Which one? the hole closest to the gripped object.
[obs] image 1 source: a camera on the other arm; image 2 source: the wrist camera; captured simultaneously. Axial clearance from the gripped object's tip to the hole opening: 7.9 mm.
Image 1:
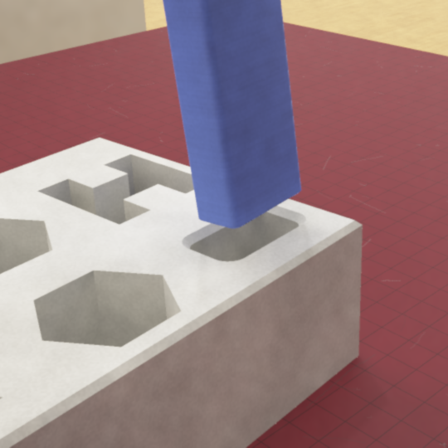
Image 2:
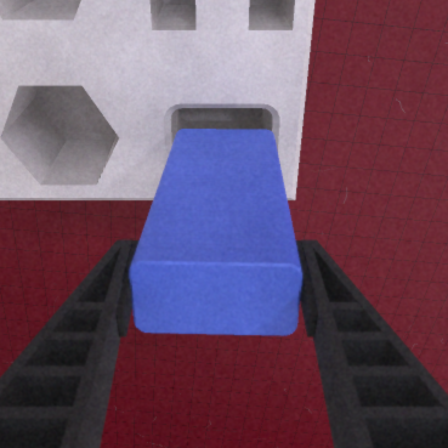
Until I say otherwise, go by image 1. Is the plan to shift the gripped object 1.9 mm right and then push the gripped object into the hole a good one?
Not yet. That move goes the wrong way. Tilt the gripped object's tail end 5.2° right and 2.1° toward the camera, pivoting on its leading end. Shift the gripped object 1.9 mm left. Then guide it straight in.
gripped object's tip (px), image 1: (251, 204)
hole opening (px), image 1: (245, 229)
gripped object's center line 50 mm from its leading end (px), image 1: (226, 21)
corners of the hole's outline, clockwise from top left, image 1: (183, 241), (258, 203), (304, 218), (230, 260)
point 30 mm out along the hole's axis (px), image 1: (241, 127)
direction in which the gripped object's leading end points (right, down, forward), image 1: [0.11, 0.91, 0.41]
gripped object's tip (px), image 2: (224, 153)
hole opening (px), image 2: (221, 138)
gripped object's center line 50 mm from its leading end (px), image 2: (220, 227)
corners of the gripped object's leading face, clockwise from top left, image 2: (175, 128), (275, 129), (272, 178), (177, 176)
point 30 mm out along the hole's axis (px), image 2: (222, 181)
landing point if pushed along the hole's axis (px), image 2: (224, 143)
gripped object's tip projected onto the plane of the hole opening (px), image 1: (252, 230)

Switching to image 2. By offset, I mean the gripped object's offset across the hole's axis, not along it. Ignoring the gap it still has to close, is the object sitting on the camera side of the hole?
No

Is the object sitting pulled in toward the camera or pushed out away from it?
Pushed out away from the camera, 1.7 mm.

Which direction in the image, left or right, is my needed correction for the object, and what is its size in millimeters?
Left, 0.8 mm

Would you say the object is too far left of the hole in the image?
No
